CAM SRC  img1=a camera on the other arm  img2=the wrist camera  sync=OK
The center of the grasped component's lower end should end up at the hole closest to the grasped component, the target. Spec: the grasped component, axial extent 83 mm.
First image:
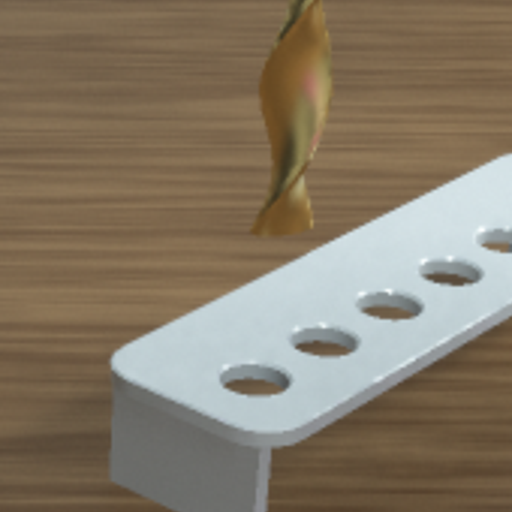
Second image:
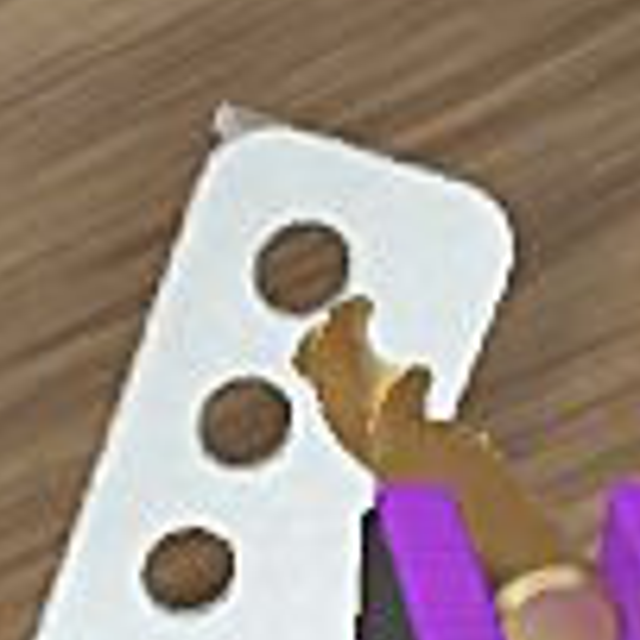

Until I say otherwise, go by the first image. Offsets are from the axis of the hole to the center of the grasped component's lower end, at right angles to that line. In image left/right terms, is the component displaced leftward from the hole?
No
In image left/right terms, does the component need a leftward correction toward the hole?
Yes
